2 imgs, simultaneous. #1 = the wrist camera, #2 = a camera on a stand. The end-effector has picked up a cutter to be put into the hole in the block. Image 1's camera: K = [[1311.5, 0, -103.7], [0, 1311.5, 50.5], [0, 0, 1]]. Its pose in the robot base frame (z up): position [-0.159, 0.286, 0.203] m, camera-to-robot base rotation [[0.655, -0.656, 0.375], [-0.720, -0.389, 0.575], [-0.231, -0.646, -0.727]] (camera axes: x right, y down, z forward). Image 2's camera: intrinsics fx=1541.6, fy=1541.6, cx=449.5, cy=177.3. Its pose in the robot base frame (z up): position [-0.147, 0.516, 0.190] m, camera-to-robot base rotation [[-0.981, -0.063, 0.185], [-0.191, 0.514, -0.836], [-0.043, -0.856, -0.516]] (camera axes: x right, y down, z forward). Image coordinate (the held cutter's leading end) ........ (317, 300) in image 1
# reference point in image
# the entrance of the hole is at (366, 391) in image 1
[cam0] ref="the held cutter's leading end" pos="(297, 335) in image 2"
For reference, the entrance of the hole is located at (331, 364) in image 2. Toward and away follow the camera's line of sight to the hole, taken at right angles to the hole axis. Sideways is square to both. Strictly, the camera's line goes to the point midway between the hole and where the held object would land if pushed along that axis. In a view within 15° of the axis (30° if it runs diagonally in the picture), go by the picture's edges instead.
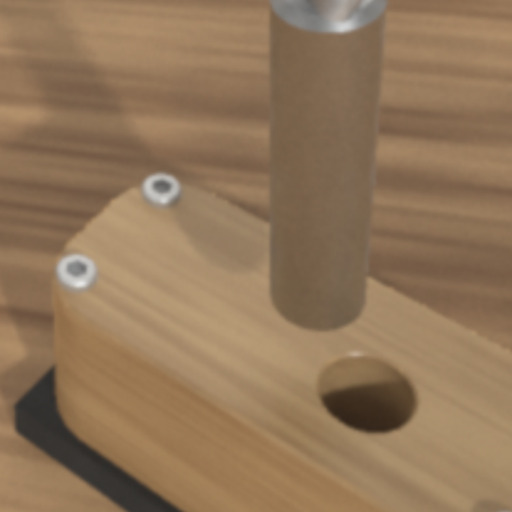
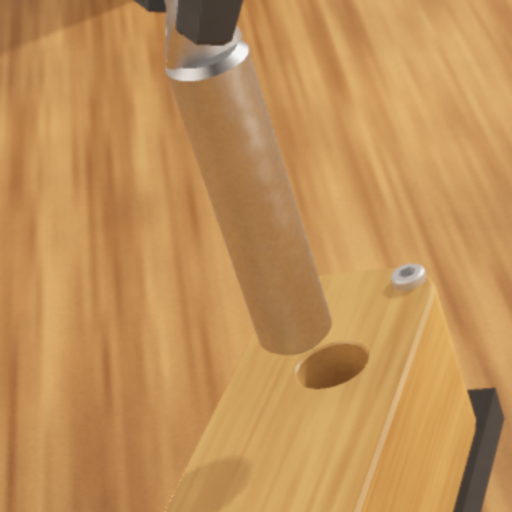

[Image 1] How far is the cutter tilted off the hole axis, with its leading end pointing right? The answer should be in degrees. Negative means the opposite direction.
5
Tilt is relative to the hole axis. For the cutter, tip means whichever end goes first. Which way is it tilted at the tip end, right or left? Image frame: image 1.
right
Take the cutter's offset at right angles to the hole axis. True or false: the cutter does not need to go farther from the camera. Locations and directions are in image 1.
True
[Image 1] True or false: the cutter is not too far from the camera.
False
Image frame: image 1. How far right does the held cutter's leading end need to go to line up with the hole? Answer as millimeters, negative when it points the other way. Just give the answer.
8.1
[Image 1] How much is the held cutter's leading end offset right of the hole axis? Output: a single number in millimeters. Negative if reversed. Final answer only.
-8.1
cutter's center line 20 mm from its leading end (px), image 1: (321, 193)
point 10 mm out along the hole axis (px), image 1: (377, 344)
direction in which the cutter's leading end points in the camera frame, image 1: [0.18, 0.76, 0.63]
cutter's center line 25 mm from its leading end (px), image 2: (254, 205)
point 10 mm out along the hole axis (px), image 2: (314, 315)
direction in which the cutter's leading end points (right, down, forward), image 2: [0.20, 0.82, 0.54]
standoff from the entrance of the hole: 12.3 mm
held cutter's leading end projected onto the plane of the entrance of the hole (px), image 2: (319, 397)
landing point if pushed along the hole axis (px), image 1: (307, 358)
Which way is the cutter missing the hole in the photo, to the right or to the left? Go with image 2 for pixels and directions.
It's missing it to the left.
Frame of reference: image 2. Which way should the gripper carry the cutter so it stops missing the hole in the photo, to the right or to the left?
It should carry it to the right.
